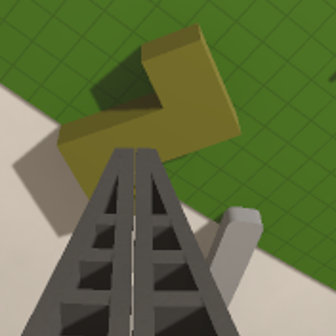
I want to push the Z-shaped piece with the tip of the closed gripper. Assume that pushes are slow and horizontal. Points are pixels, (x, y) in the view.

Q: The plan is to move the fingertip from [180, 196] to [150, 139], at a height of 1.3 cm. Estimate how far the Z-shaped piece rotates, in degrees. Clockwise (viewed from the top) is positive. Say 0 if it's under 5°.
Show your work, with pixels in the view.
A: In the view, it goes mostly up.
The center of mass is at [148, 130].
The push's line passes through the center of mass.
Pushing up, through the center of mass, slides it with almost no turn.
Answer: 0
